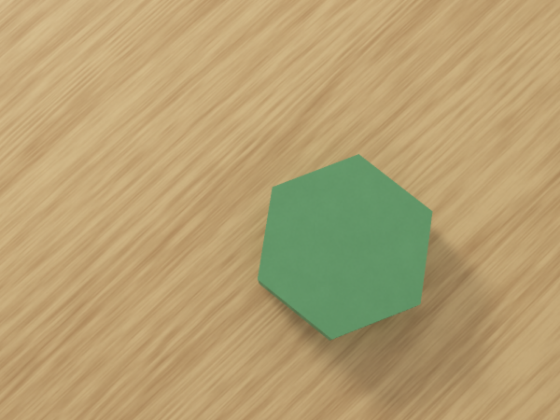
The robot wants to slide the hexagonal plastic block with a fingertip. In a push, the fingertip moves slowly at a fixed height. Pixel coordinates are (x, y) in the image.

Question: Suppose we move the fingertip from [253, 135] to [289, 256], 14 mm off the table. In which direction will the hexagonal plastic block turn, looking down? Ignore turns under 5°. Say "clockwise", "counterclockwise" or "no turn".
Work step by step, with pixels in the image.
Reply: In the image, it goes mostly down.
The center of mass is at [344, 248].
The push's line passes left of the center of mass.
Pushing down, left of the center of mass, turns it counterclockwise.
Answer: counterclockwise
